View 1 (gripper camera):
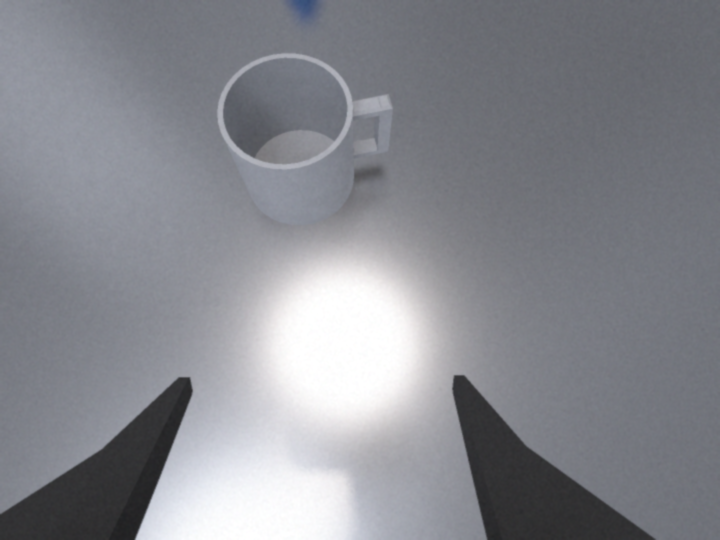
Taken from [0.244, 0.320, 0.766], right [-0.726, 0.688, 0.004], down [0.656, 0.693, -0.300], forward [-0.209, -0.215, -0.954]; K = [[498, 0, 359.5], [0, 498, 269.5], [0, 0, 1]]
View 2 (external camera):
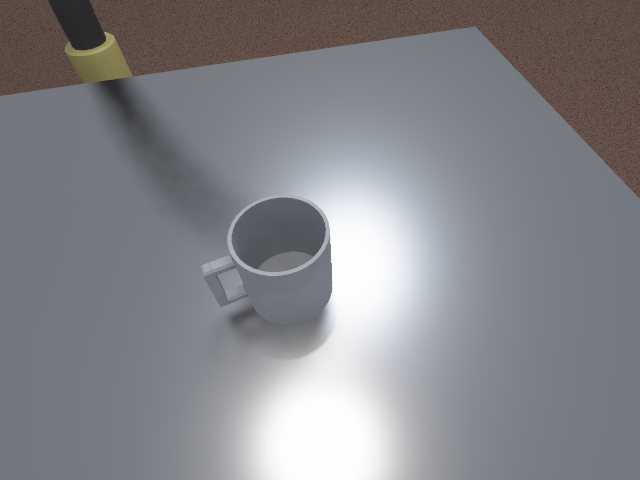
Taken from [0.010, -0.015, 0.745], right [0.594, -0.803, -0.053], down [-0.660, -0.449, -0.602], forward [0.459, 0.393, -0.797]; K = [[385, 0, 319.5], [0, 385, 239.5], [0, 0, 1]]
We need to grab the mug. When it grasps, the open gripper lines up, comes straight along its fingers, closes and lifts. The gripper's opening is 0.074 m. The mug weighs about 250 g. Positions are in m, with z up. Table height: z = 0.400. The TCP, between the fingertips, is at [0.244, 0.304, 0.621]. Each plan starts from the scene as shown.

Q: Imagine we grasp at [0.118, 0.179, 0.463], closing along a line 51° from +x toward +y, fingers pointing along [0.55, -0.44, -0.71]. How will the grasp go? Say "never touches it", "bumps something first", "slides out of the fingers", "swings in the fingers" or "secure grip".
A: secure grip

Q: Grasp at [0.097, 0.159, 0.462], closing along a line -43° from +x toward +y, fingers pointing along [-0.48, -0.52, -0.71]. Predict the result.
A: It's held firmly, and lifts cleanly.

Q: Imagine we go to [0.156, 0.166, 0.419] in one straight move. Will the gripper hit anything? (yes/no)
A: yes

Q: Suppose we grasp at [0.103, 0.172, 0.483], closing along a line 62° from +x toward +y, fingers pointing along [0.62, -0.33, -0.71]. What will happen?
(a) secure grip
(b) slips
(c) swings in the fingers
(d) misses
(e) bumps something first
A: d

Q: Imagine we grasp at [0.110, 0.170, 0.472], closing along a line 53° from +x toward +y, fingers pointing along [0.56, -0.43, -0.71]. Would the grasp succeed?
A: Yes

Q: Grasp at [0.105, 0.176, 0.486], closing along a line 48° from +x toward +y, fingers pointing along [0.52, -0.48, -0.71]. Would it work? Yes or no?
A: No
